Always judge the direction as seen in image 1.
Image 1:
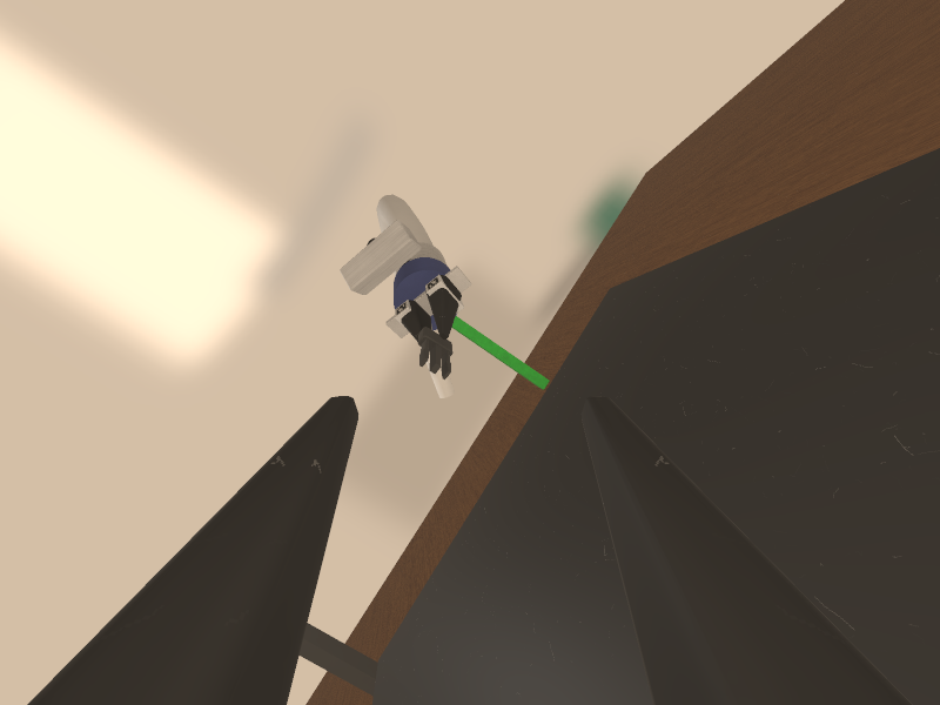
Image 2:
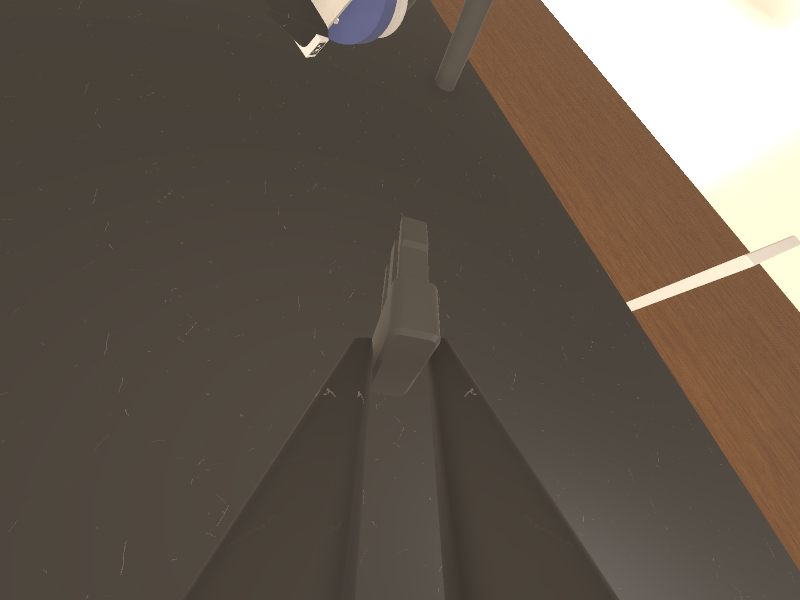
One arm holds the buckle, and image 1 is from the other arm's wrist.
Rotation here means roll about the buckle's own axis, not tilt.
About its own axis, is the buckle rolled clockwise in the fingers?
No
